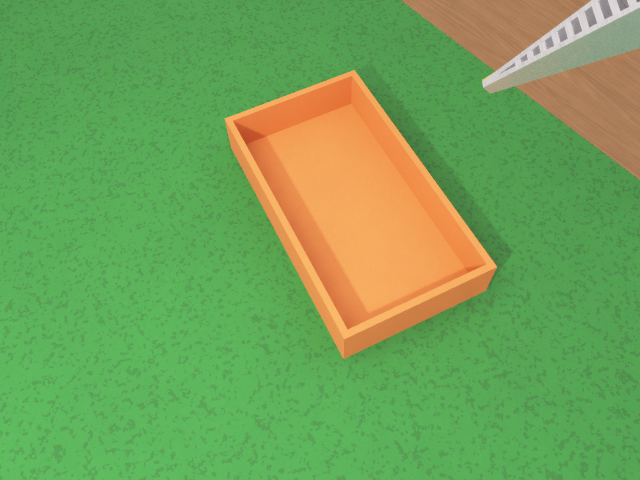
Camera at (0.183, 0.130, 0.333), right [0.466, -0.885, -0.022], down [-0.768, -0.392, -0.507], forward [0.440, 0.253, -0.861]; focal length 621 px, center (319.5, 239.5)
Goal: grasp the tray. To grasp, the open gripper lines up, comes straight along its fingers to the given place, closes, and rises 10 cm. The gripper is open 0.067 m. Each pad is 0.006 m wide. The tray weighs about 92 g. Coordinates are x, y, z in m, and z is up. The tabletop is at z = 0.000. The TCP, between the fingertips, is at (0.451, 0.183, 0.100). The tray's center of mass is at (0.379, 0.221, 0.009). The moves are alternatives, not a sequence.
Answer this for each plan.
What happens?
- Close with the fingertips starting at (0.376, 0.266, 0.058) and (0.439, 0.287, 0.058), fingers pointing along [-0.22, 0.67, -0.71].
The fingers miss it, and close on air.
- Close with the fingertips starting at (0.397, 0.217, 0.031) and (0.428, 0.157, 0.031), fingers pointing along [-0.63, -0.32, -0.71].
It slips out of the fingers as they lift.
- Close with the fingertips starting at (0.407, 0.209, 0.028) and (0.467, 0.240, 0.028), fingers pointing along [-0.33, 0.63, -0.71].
It slips out as the fingers close.
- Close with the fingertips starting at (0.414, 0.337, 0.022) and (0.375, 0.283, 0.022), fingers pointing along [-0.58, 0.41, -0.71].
It's held firmly, and lifts cleanly.
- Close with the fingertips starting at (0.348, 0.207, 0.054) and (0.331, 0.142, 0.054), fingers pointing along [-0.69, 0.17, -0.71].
The fingers miss it, and close on air.
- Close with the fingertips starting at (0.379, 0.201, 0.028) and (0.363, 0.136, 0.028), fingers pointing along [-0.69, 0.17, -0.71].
A finger hits the tray on the way in.
